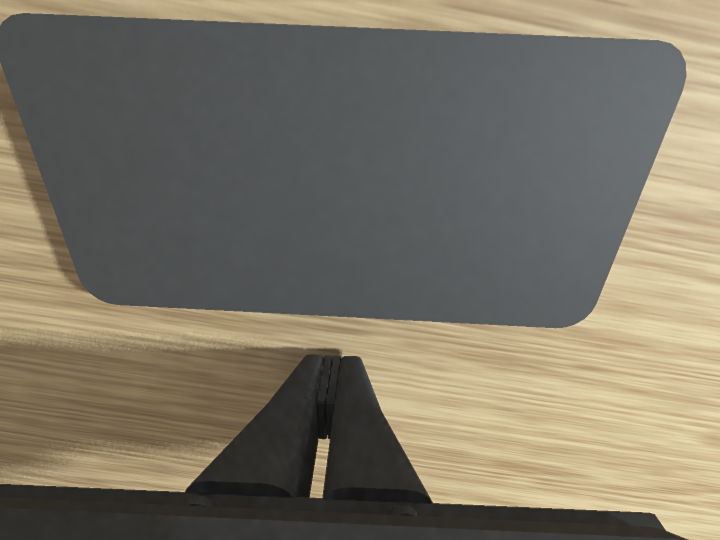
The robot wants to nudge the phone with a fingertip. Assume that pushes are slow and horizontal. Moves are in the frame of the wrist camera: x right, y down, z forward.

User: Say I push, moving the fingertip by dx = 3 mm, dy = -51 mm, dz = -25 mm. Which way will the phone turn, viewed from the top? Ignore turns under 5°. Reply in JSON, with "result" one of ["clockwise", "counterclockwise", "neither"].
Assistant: {"result": "neither"}

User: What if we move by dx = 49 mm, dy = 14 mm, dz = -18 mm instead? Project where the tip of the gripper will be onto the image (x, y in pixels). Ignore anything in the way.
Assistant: (511, 444)

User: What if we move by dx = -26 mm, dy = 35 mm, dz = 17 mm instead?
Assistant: (267, 453)
